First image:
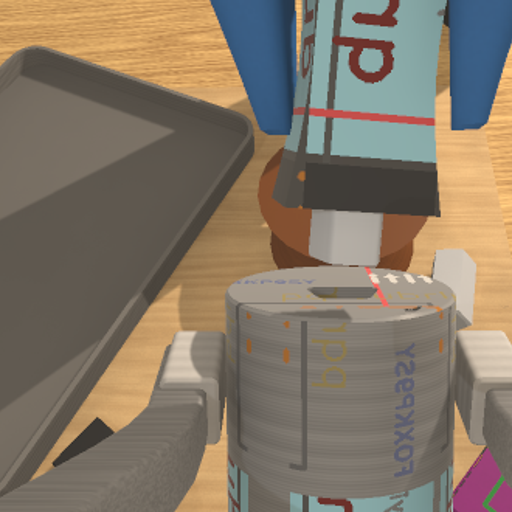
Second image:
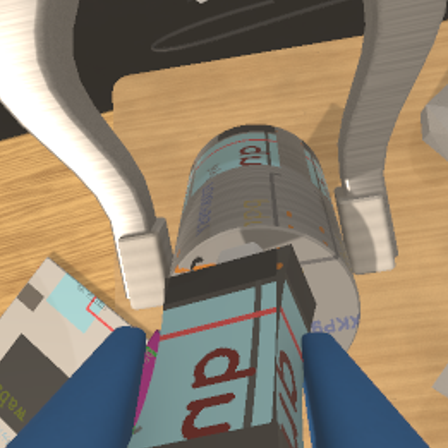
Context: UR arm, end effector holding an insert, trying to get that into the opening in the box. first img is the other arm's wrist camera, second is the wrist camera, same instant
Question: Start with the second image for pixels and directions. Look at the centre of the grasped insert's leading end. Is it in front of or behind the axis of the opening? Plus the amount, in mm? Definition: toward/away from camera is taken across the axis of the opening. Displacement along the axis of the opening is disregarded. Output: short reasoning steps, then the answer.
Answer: The second image: tip at (243, 261), opening at (256, 301)
The first image: tip at (348, 260), opening at (343, 292)
Let g be the gap along the axis, d the offset away from the second image's camera, and s the offset to the right in the second image
s ≈ -2.1 mm
In the second image it looks -6.0 mm out along the axis: 0.61 g + 0.79 d + 0.01 s = -6.0
In the first image it looks 4.2 mm out along the axis: 0.97 g + 0.23 d + 0.02 s = 4.2
Solving: g = 7.6 mm, d = -13.4 mm
=> In front, 13.4 mm
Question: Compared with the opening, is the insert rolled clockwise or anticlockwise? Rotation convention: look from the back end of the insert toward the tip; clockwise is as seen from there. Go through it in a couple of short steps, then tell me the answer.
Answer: Across its tip, its midline runs from (217, 268) to (270, 254)
Matched to the opening, that would run from (216, 264) to (272, 258)
So it's rolled about 10° anticlockwise
=> Anticlockwise
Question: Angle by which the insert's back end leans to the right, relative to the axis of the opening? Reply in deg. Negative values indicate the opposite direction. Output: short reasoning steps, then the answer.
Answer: Tip at (243, 261)
30 mm back along its center line: (221, 422)
If it were straight, that would be at (243, 418)
The difference has a component of 22.3 px to the left
At about 8.8 px/mm, that's 22.3 / 8.8 = 2.5 mm
Its back end leans asin(2.5 / 30) = 5° that way, so its tip points to the right
=> -5
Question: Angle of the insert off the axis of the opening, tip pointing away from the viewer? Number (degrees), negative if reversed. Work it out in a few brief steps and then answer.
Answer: If it were straight, the insert would be seen about 34° from end-on
It's seen about 36° from end-on
Its back end leans 36 - 34 = 2° away from the viewer, so its tip points toward the viewer
=> -2
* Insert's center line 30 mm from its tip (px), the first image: (368, 35)
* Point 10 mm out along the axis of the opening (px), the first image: (343, 228)
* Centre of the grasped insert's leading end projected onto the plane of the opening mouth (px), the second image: (243, 235)
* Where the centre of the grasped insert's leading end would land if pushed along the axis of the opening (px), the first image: (348, 316)
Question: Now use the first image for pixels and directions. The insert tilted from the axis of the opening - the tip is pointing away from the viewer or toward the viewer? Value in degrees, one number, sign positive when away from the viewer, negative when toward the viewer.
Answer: -1
